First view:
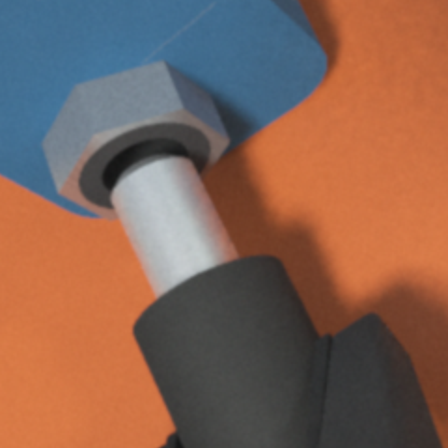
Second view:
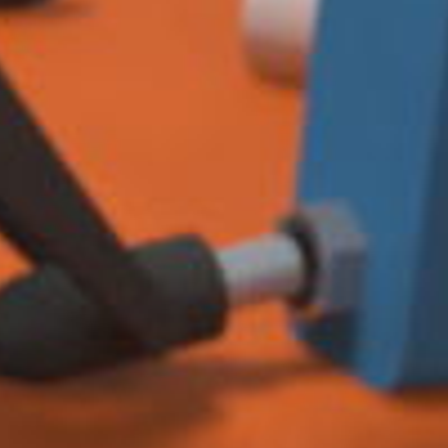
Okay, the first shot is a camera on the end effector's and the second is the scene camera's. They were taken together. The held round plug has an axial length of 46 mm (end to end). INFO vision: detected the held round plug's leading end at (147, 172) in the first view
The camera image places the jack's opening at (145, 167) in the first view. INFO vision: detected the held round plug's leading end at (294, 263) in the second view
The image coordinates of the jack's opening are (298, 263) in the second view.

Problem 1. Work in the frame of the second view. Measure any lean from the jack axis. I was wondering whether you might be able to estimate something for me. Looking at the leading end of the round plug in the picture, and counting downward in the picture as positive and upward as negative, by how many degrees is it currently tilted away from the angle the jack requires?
-9.6°

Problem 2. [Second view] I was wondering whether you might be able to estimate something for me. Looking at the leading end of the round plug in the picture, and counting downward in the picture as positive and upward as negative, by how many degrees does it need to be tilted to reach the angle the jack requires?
+9.6°

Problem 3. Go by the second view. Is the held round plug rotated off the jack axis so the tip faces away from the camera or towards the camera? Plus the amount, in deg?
3.2 deg towards

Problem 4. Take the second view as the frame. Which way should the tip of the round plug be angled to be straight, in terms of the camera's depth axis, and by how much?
Away from the camera, 3.2°
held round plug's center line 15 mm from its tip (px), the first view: (213, 309)
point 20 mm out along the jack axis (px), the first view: (214, 345)
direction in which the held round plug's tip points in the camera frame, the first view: [-0.45, -0.81, 0.37]
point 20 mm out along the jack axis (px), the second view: (165, 271)
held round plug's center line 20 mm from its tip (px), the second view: (161, 296)
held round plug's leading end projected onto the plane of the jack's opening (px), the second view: (298, 263)
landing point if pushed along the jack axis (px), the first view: (145, 166)

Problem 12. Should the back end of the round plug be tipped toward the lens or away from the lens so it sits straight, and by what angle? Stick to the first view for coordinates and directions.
Toward the lens, 9.2°
